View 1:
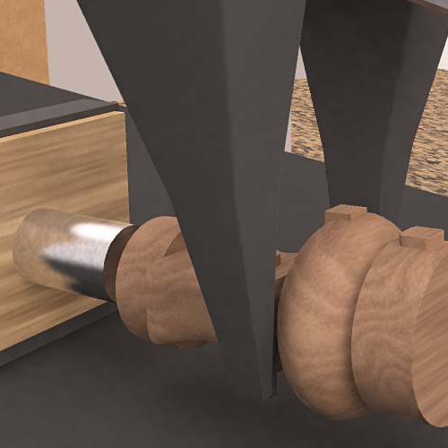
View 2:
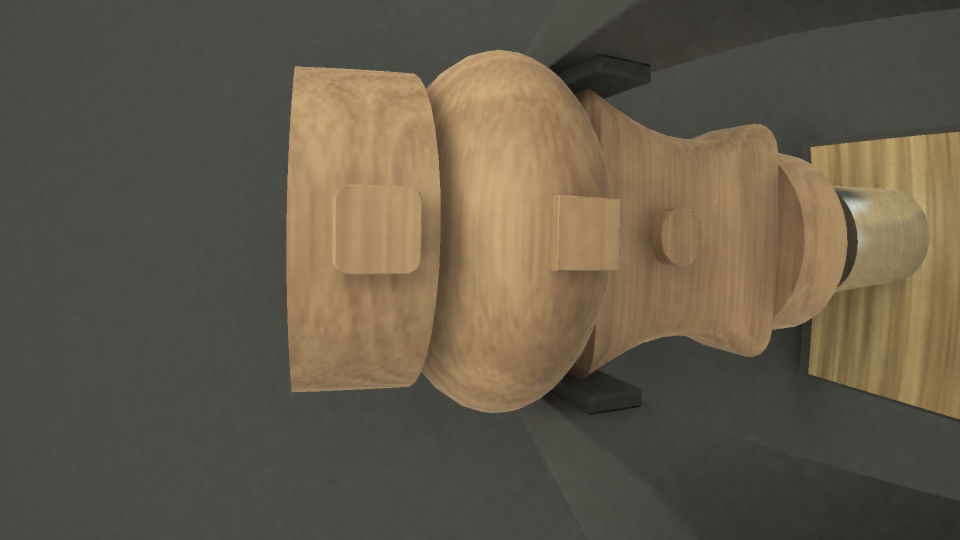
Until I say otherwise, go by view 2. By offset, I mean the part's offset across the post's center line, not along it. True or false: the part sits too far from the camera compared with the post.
True

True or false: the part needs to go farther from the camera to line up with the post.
False

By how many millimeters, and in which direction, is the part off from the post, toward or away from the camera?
1.8 mm away from the camera

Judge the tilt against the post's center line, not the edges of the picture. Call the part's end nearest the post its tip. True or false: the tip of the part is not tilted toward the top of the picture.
True

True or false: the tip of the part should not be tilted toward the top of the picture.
False

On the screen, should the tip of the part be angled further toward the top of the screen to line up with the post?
Yes

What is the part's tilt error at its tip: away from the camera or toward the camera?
The tip is off by 3° away from the camera.

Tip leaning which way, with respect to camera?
Away from the camera.

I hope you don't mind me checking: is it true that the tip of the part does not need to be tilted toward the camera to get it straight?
No
